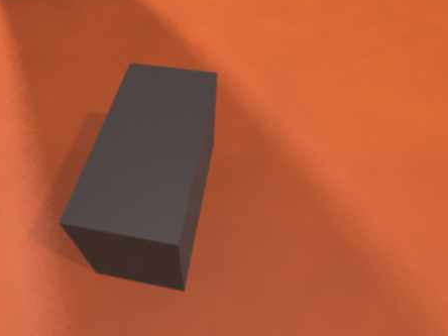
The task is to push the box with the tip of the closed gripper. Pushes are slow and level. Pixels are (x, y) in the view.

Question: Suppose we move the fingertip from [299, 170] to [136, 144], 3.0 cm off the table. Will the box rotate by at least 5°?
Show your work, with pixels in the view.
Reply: In the view, it goes mostly left.
The center of mass is at [156, 174].
The push's line passes above the center of mass.
Pushing left, above the center of mass, turns it counterclockwise.
Answer: Yes
